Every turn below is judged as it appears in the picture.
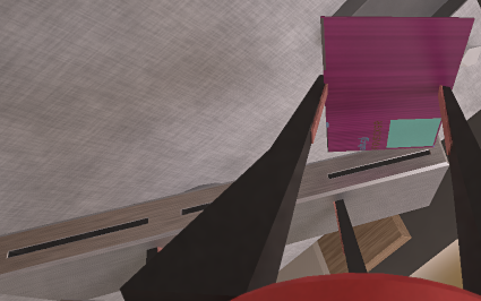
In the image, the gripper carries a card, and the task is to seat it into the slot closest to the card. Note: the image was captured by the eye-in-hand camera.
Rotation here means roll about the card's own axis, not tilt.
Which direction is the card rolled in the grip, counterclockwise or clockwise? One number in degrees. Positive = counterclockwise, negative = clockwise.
8.4
